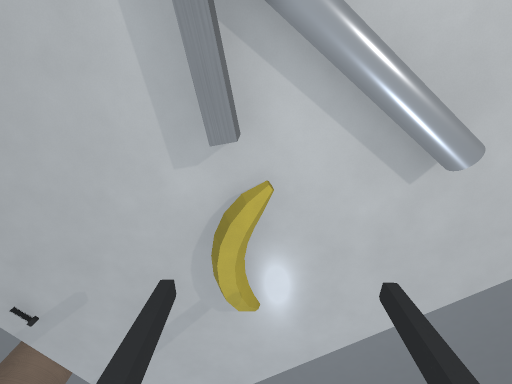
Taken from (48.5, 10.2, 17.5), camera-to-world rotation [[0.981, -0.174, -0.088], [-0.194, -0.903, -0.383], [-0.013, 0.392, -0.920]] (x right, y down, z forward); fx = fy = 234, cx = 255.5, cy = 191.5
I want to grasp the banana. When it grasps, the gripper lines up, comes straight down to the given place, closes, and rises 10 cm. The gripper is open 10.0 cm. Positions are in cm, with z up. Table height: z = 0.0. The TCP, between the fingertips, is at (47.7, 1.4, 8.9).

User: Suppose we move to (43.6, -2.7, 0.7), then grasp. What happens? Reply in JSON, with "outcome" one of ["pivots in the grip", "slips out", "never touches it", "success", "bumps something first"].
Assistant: {"outcome": "success"}

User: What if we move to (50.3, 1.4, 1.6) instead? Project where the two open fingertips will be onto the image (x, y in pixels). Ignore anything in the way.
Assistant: (238, 208) and (369, 210)

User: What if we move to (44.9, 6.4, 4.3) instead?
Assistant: (128, 171) and (295, 173)

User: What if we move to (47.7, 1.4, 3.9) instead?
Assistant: (199, 230) and (345, 232)
